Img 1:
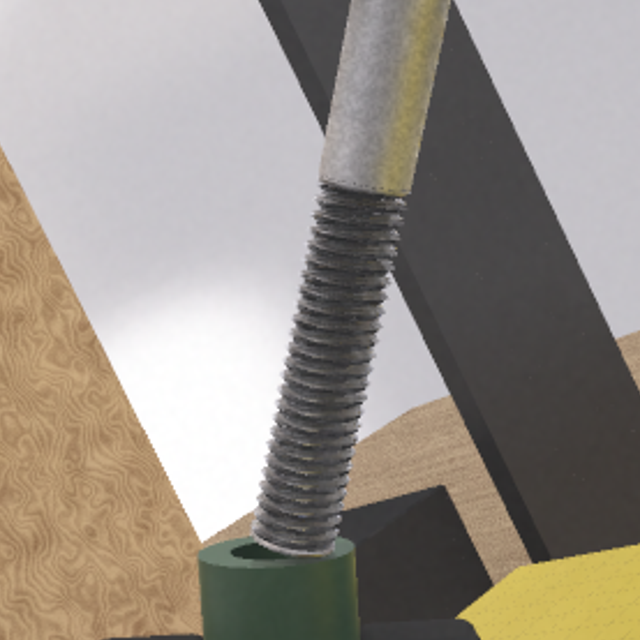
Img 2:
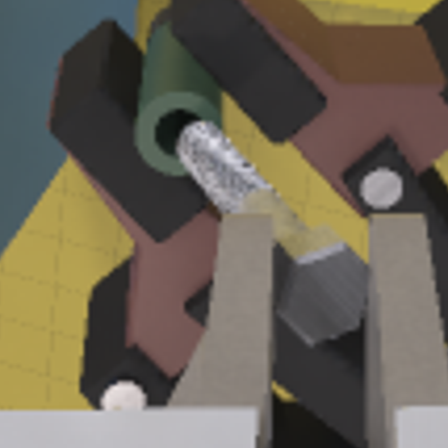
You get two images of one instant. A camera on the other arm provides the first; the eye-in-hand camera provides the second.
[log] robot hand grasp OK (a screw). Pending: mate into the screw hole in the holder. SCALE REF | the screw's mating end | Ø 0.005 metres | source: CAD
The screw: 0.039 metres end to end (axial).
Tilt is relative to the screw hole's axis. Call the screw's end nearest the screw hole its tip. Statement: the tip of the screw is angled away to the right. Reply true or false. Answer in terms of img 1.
false

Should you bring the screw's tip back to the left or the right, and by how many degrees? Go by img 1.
The right, 14.0°

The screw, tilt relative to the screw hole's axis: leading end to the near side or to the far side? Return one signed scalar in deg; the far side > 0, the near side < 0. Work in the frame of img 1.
+9.1

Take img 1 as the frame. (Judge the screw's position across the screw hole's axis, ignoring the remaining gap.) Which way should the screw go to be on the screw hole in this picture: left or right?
left

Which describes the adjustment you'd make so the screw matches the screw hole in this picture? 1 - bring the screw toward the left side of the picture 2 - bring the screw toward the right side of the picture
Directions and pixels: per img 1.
1

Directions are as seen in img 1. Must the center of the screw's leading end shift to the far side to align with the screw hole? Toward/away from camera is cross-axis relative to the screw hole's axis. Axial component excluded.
Yes

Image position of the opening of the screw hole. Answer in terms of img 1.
(275, 549)

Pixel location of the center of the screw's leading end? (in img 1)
(291, 542)

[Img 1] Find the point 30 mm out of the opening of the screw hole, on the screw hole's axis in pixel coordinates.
(240, 13)

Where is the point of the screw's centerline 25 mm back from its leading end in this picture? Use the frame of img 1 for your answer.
(382, 88)

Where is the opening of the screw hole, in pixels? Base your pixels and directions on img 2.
(179, 133)

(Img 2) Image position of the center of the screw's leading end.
(198, 144)

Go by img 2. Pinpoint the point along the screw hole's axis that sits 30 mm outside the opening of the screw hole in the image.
(172, 264)

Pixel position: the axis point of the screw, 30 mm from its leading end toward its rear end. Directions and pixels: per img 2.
(295, 255)

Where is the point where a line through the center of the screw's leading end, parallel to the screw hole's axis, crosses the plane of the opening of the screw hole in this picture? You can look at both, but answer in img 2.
(199, 141)

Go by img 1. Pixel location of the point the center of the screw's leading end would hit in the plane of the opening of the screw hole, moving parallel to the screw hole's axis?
(292, 556)
